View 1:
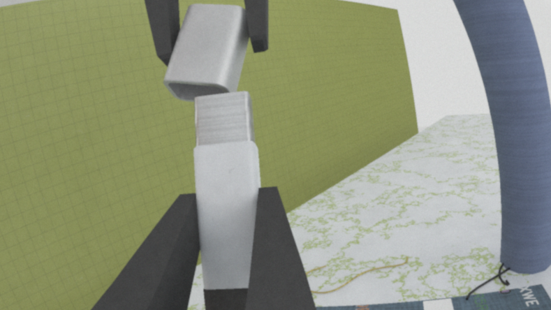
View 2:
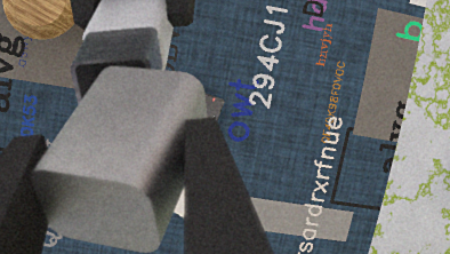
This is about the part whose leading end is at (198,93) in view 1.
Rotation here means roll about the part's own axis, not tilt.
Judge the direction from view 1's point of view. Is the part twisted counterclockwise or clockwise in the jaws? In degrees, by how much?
0 degrees
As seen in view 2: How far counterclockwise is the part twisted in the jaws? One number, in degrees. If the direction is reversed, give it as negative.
0
